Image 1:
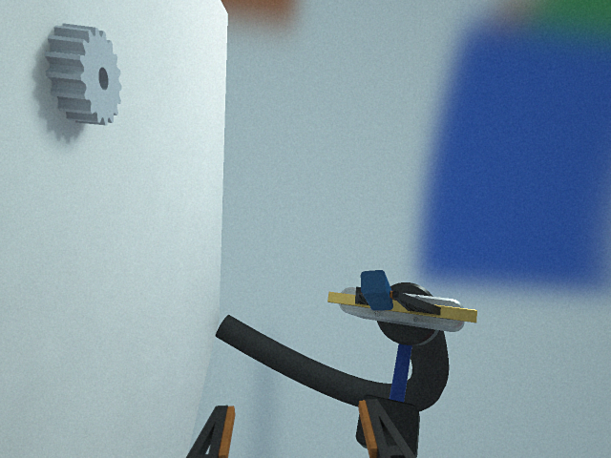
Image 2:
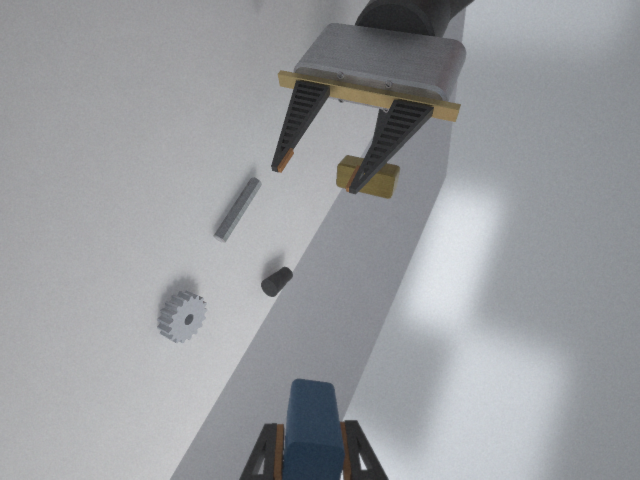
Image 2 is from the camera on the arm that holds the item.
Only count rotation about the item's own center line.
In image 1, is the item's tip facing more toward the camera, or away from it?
Toward
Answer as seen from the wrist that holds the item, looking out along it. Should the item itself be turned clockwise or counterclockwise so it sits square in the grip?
Counterclockwise
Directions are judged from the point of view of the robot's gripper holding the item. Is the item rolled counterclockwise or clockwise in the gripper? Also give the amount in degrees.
Clockwise, 11 deg
